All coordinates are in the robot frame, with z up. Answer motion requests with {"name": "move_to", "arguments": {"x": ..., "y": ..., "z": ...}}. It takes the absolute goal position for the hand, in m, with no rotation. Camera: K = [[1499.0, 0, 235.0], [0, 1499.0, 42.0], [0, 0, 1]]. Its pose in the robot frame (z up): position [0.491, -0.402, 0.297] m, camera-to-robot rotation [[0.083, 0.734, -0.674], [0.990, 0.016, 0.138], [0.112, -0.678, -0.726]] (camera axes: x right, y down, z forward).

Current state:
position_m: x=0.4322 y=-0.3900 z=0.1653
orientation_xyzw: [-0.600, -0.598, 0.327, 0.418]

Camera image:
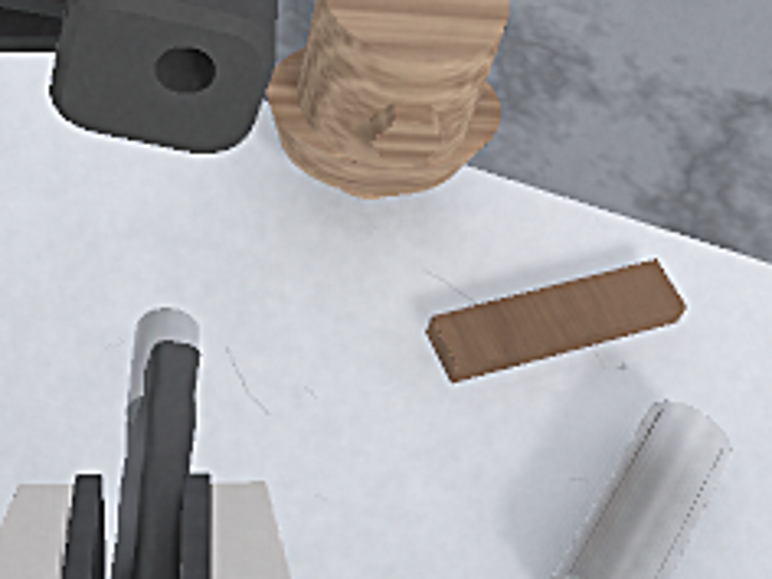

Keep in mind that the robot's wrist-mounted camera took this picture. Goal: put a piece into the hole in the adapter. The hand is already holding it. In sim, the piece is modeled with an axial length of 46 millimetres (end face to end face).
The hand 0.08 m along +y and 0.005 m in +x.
{"name": "move_to", "arguments": {"x": 0.4372, "y": -0.3100, "z": 0.1653}}
